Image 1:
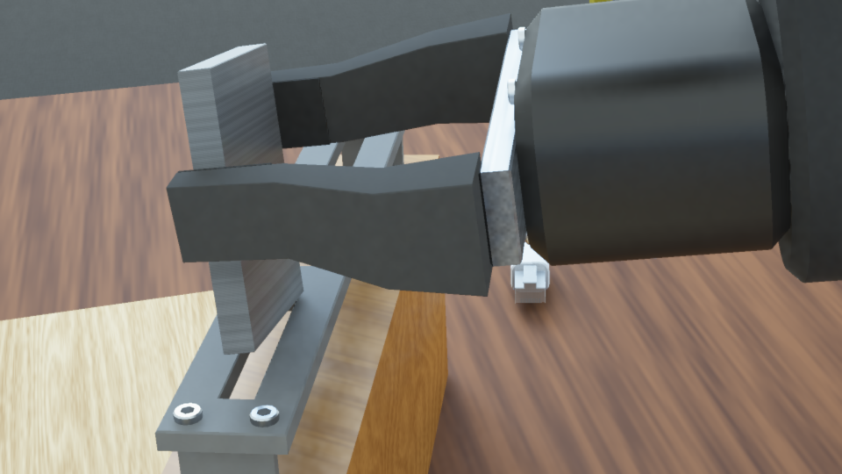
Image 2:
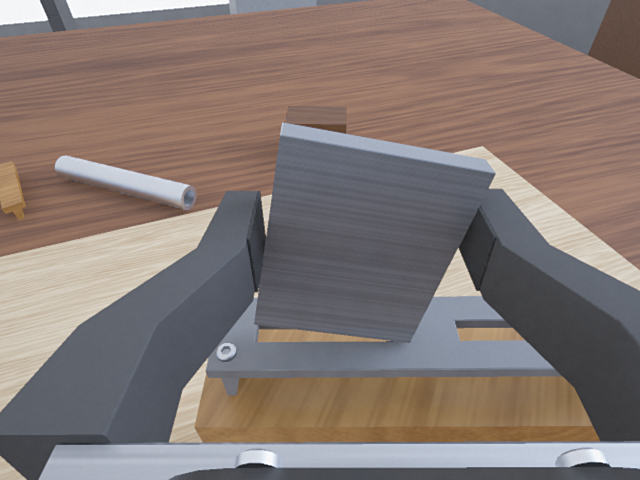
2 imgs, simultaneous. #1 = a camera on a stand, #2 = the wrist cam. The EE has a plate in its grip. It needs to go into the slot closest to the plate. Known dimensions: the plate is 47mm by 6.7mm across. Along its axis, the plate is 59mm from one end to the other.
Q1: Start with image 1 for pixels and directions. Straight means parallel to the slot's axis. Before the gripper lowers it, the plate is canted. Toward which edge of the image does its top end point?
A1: Left
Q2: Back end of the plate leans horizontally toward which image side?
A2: Left
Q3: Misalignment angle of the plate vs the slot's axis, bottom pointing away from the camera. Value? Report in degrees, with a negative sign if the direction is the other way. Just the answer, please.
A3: -13
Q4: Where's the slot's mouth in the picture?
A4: [261, 342]
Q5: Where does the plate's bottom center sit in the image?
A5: [266, 321]
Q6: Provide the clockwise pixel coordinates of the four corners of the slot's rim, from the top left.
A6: [267, 293], [298, 293], [253, 398], [218, 397]
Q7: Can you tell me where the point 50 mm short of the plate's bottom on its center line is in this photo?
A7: [231, 97]
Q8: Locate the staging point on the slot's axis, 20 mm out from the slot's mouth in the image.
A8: [252, 261]
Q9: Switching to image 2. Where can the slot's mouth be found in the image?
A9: [332, 330]
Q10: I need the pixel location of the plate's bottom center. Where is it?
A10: [333, 325]
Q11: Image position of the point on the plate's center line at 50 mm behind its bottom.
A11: [378, 182]
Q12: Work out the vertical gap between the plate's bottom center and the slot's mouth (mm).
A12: 5 mm
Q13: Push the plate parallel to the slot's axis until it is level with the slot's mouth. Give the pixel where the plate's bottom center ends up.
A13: [332, 335]
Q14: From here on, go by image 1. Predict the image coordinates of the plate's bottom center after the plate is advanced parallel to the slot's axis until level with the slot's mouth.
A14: [268, 342]
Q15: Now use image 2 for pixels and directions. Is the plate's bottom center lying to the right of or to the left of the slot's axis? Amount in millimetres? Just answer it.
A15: 0 mm
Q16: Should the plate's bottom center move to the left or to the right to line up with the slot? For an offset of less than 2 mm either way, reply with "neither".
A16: neither
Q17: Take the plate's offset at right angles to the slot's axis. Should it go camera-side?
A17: No.
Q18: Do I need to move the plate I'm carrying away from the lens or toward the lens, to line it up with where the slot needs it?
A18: I need to move it away from the lens.
